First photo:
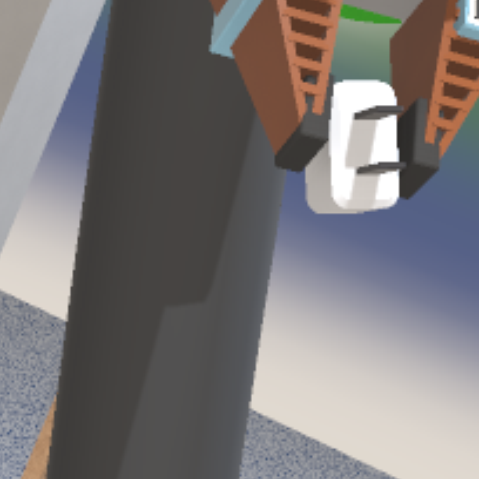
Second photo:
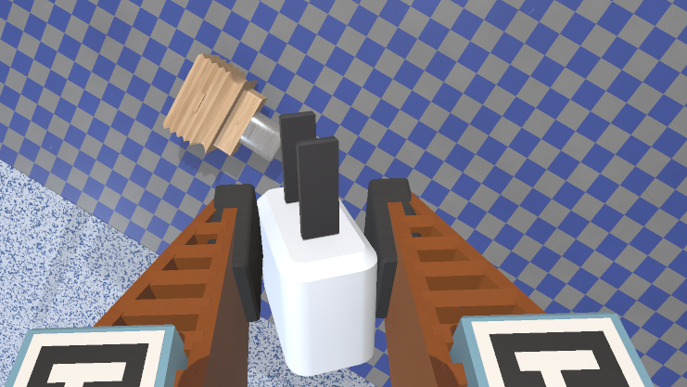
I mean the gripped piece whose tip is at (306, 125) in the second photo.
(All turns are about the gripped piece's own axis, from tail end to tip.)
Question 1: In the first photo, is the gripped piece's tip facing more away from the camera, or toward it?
toward
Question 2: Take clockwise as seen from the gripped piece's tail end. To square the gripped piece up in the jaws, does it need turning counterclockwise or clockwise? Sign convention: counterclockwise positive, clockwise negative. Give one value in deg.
14
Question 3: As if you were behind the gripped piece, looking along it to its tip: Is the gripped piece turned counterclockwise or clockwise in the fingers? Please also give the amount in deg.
clockwise, 14°
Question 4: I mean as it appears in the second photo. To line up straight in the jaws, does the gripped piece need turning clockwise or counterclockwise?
clockwise
